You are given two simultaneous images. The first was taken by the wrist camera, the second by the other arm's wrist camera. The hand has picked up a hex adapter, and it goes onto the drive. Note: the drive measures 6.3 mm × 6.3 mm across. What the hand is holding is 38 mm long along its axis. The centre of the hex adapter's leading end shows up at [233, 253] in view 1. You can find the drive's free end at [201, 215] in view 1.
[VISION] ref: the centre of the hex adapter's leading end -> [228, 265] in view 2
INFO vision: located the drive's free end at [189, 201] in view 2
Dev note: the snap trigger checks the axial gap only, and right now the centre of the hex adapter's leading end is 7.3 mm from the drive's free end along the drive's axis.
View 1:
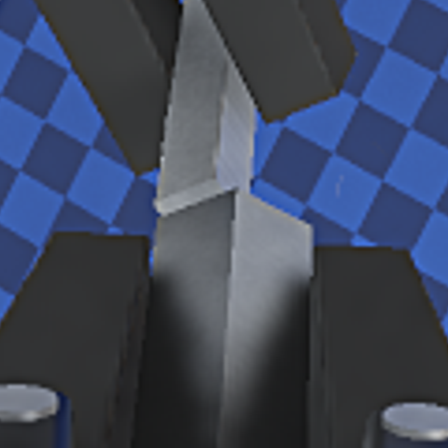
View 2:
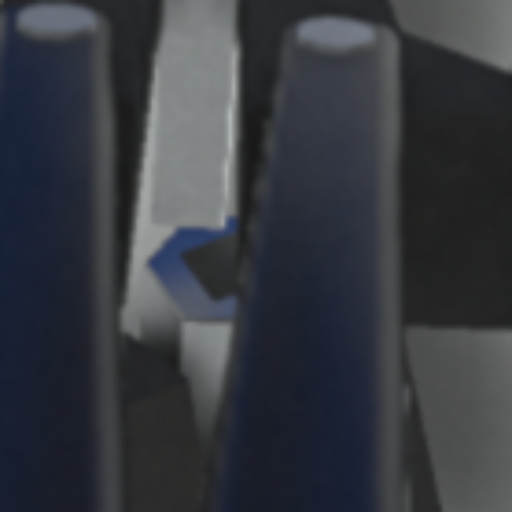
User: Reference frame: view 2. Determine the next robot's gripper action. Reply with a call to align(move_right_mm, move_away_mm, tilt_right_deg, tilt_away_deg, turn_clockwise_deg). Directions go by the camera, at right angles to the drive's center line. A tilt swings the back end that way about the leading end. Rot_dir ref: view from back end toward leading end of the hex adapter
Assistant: align(-3.8, 0.0, 0, -1, -31)
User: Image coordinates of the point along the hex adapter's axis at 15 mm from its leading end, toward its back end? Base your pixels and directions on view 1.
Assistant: [224, 376]
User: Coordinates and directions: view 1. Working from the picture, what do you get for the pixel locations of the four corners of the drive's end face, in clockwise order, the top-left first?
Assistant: [152, 203], [215, 178], [249, 228], [187, 252]
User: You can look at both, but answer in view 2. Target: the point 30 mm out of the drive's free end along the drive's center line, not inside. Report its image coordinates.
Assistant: [176, 438]
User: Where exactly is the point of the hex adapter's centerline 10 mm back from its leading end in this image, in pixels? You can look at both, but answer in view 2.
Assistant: [222, 343]
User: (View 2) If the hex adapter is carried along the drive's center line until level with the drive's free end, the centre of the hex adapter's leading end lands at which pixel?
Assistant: [232, 203]
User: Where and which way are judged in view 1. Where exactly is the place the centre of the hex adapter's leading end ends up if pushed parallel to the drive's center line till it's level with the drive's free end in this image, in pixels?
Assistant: [237, 200]
